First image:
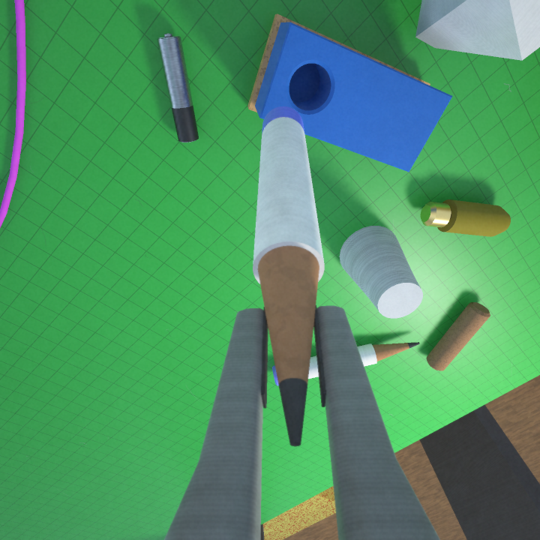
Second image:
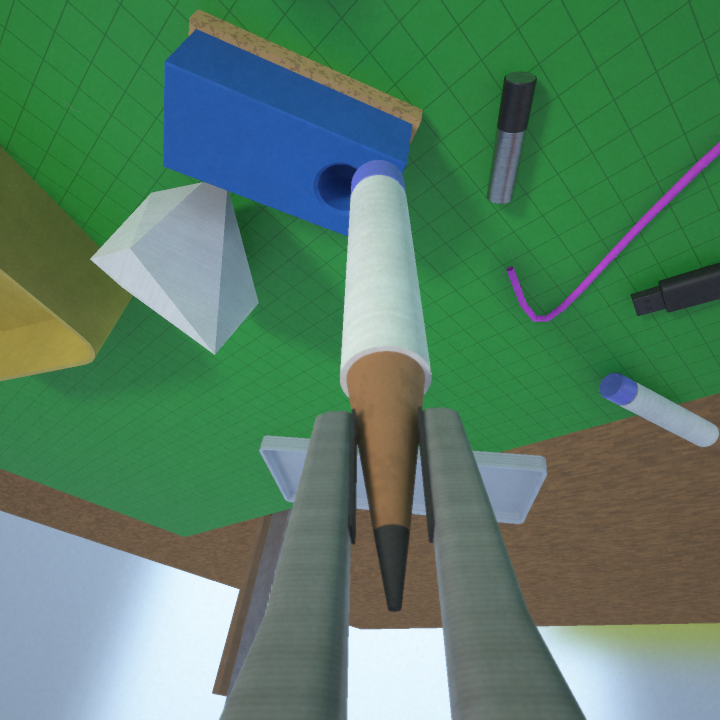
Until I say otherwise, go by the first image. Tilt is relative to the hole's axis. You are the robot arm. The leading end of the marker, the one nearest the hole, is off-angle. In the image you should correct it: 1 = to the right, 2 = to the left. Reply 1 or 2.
2
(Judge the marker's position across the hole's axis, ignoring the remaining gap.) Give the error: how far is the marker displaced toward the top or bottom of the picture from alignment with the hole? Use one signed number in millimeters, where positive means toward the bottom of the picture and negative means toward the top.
+11.6 mm
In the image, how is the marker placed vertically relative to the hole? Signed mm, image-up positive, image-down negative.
-11.6 mm
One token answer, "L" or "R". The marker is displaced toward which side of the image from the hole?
L
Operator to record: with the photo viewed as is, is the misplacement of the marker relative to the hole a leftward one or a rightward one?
Leftward
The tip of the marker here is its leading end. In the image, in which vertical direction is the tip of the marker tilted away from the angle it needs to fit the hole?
Up
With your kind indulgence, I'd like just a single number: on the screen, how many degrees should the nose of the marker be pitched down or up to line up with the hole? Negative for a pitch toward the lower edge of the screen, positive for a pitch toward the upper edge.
-9°
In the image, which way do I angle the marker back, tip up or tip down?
Tip down
